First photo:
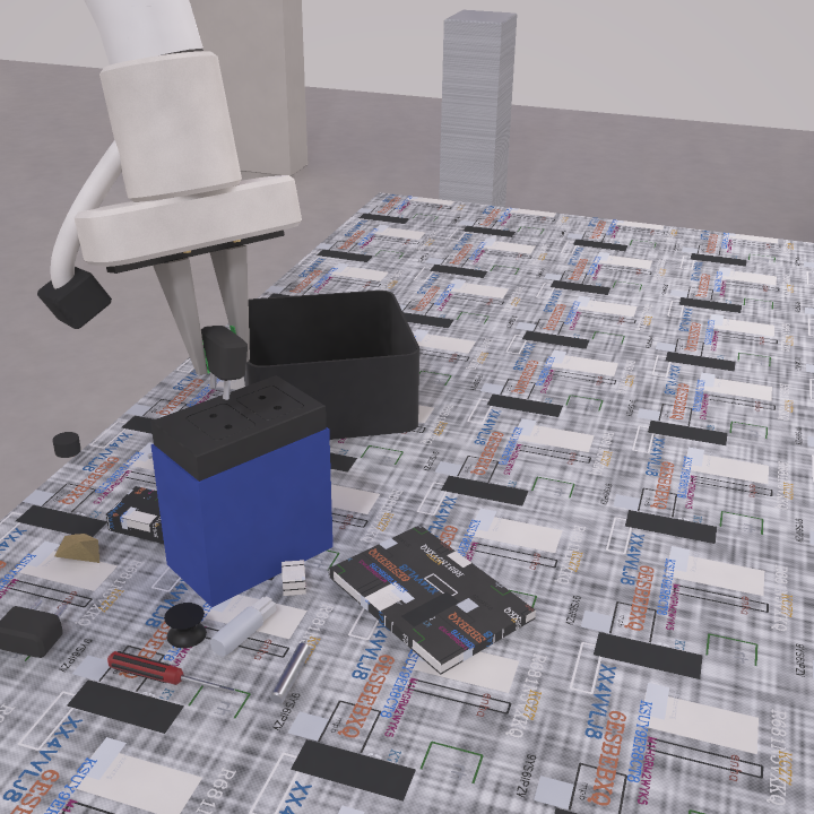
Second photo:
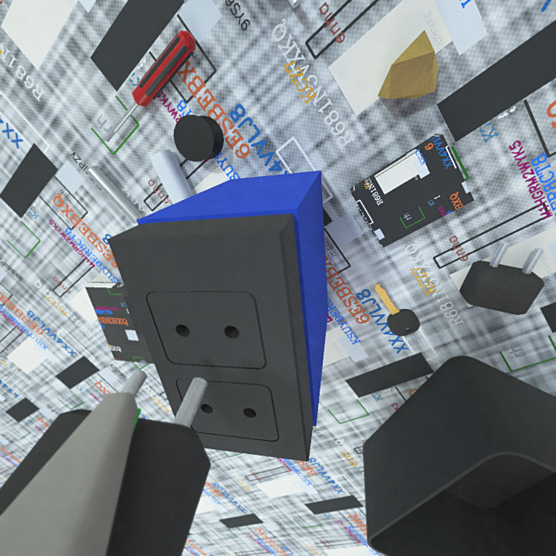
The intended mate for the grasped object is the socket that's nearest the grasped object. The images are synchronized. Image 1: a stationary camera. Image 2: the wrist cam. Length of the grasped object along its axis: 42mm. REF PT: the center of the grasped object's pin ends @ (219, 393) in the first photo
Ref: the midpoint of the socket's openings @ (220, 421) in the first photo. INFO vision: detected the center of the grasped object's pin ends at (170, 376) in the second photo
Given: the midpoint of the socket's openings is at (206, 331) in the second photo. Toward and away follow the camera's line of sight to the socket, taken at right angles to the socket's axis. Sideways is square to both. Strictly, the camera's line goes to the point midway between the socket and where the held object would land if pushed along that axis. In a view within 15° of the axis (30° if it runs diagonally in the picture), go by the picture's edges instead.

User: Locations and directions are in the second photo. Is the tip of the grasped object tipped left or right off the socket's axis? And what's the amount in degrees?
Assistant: Left, 7 degrees
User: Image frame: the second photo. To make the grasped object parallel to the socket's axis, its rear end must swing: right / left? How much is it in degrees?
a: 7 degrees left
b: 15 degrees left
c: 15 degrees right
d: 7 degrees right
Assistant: a
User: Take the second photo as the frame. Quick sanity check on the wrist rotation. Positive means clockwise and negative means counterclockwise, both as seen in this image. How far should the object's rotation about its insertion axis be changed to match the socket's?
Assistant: -5°
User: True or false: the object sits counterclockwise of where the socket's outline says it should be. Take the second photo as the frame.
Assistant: False.
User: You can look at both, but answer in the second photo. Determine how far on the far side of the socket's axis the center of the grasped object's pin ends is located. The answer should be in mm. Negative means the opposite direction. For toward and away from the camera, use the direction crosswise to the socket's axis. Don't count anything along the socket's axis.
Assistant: 1.0
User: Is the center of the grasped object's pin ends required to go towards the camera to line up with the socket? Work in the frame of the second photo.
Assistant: Yes
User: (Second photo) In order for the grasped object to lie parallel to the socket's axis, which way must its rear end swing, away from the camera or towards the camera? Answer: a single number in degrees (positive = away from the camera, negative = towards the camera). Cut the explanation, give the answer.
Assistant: -8
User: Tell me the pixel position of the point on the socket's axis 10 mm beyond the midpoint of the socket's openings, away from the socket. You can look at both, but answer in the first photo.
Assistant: (219, 408)
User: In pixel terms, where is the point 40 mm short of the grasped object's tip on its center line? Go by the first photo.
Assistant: (223, 336)
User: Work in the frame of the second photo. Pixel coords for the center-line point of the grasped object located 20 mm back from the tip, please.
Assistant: (131, 448)
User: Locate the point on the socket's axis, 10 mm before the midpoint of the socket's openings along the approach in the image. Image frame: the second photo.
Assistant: (194, 349)
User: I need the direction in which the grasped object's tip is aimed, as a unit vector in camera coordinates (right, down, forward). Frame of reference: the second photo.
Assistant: [0.18, -0.59, 0.79]
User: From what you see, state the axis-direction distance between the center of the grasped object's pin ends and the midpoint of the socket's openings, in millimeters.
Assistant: 22.1 mm
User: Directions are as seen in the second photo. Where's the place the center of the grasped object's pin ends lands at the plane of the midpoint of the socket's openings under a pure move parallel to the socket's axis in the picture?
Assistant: (202, 331)
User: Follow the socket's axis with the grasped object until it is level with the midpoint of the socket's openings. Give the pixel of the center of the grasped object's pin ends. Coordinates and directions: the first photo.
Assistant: (222, 422)
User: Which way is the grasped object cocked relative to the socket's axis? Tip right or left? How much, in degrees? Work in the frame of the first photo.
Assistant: Left, 9 degrees
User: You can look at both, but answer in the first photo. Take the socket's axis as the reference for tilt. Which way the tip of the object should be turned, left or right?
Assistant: It should be turned to the right.
